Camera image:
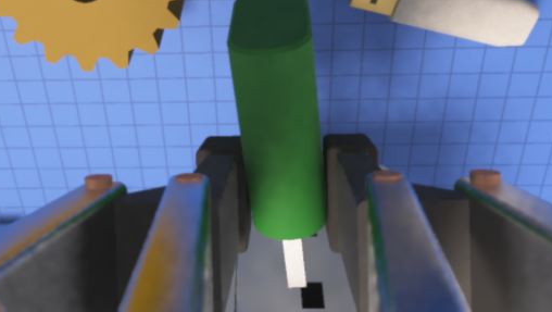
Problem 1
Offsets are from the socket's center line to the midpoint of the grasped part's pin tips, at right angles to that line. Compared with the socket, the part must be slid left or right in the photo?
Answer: Right
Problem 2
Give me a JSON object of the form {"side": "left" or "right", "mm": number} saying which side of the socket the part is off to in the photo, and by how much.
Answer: {"side": "left", "mm": 3.2}
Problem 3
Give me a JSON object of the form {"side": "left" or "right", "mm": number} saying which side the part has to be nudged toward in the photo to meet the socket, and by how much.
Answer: {"side": "right", "mm": 3.2}
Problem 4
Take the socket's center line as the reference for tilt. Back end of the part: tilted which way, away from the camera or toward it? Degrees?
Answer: Away from the camera, 6°
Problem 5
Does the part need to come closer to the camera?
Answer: Yes.
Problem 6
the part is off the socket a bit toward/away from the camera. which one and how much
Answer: away, 1.3 mm
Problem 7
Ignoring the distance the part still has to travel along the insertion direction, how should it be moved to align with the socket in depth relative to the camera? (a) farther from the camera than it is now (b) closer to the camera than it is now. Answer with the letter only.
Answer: b
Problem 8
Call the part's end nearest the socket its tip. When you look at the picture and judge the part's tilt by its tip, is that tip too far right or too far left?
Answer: The tip is too far right.
